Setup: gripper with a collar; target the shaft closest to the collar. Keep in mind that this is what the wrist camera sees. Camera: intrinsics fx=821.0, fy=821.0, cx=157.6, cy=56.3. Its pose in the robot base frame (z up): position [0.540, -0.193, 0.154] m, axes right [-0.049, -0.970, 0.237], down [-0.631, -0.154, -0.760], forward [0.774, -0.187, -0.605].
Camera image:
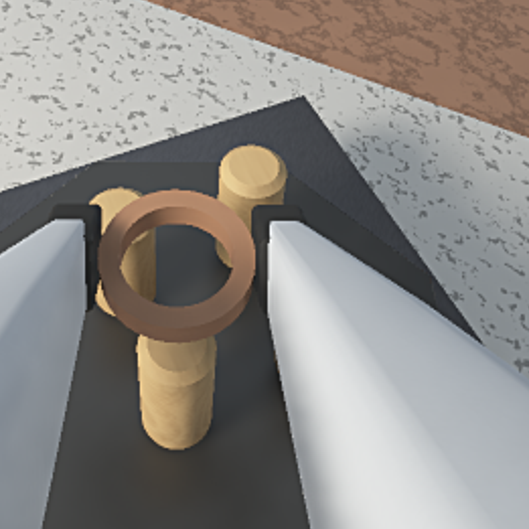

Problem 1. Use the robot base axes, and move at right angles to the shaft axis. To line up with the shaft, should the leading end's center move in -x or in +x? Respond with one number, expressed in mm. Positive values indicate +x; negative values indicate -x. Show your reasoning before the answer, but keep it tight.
Move right ≈ 0.1 mm, along [-0.07, -0.97, 0.25]
Move away from the camera ≈ -7.2 mm, along [0.99, -0.04, 0.10]
x: 0.1 × -0.07 + -7.2 × 0.99 = -7.1 mm
Answer: -7.1
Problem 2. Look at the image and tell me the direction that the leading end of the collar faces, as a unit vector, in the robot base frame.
[0.09, -0.26, -0.96]
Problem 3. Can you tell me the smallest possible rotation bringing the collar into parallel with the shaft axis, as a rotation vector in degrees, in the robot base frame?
[0, 0, 0]
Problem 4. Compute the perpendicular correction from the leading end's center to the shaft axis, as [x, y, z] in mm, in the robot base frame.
[-7.1, 0.2, -0.7]
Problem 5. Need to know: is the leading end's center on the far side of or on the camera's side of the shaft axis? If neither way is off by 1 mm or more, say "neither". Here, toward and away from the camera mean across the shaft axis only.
Far side
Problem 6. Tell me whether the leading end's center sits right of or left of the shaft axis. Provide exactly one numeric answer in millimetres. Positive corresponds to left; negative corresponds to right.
0.1
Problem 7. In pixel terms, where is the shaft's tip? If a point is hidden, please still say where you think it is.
[176, 342]
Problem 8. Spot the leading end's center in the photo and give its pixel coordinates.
[176, 270]
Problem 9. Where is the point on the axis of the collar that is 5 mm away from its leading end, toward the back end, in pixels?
[176, 256]
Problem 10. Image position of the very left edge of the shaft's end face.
[147, 342]
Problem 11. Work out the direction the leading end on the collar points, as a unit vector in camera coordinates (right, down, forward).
[0.02, 0.71, 0.70]
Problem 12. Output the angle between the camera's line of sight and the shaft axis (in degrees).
26 degrees
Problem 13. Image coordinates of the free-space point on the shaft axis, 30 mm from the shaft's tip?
[177, 260]
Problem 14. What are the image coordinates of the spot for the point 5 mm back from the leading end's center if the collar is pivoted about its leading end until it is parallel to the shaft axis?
[176, 256]
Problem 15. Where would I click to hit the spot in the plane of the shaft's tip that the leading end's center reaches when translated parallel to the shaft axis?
[176, 309]
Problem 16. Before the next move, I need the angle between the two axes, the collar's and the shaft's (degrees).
0 degrees
